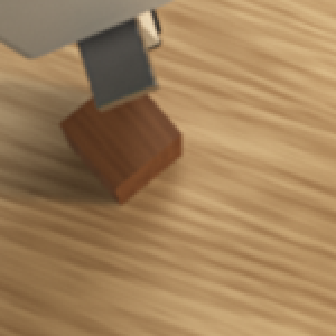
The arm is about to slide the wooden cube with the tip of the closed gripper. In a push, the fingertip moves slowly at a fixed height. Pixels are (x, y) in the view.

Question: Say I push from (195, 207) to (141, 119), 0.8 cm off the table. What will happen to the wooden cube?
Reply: It slides, and turns counterclockwise by about 50° (seen from above).
